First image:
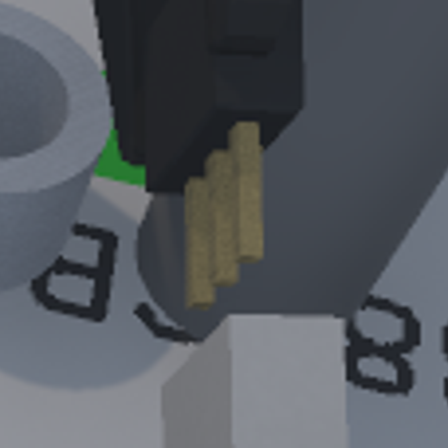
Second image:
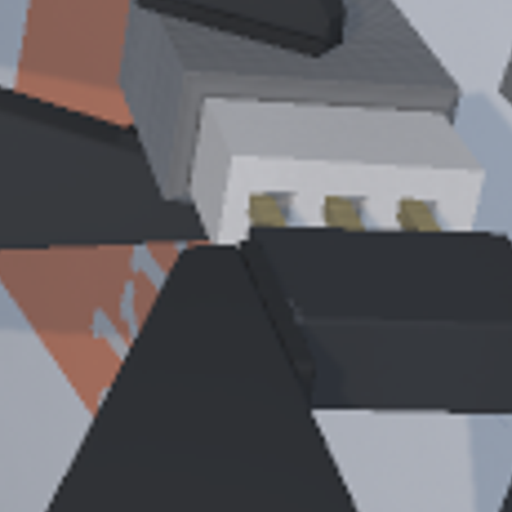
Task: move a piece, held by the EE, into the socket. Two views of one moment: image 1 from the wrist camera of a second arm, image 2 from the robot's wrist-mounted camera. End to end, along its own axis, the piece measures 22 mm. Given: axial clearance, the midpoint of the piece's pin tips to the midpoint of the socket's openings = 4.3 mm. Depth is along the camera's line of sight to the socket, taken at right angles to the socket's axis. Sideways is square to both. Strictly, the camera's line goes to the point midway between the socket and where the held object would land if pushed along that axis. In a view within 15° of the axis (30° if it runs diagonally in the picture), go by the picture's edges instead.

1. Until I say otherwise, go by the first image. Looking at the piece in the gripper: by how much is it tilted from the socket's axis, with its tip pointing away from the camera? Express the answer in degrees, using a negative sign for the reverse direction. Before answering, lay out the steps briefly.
Tip at (223, 283)
10 mm back along its center line: (220, 148)
If it were straight, that would be at (220, 149)
The difference has a component of 0.4 px nearer to the camera
At about 5.5 px/mm, that's 0.4 / 5.5 = 0.1 mm
Its back end leans asin(0.1 / 10) = 1° that way, so its tip points further from the camera
Final answer: +1

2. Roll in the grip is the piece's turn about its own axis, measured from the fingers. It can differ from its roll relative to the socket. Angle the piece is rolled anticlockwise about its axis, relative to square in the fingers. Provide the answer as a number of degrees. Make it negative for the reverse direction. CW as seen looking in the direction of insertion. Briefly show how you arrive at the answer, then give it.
Across its tip, its midline runs from (212, 283) to (234, 284)
Square in the fingers, that would run from (212, 283) to (234, 284)
So it's rolled about 0°
Final answer: 0

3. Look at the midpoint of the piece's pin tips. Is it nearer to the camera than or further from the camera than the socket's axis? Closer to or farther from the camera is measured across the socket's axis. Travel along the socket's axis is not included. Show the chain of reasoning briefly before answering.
The first image: tip at (223, 283), socket at (246, 354)
The second image: tip at (334, 207), socket at (348, 212)
Let g be the gap along the axis, d the offset away from the first image's camera, and s the offset to the right in the first image
s ≈ -1.5 mm
In the first image it looks 5.0 mm out along the axis: 0.96 g - 0.28 d = 5.0
In the second image it looks -0.8 mm out along the axis: 0.49 g + 0.7 d + 0.53 s = -0.8
Solving: g = 4.3 mm, d = -3.0 mm
Final answer: Nearer

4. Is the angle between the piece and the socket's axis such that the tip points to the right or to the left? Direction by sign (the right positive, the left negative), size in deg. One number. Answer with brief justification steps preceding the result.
Tip at (223, 283)
10 mm back along its center line: (220, 148)
If it were straight, that would be at (220, 149)
The difference has a component of 0.1 px to the left
At about 14.61 px/mm, that's 0.1 / 14.61 = 0.0 mm
Its back end leans asin(0.0 / 10) = 0° that way
Final answer: 0

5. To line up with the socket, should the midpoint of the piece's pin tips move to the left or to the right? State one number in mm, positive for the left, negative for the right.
-1.5

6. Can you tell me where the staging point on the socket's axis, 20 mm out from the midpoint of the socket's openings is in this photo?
(240, 89)

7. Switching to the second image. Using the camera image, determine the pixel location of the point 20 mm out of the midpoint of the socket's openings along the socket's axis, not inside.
(427, 351)

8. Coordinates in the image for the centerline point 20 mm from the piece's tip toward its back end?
(412, 349)

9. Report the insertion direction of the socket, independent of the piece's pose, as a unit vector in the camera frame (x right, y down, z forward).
[0.00, -0.42, 0.91]

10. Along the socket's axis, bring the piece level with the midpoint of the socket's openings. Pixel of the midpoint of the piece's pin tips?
(320, 180)

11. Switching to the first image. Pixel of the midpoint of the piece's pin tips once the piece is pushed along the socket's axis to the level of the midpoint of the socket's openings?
(224, 342)
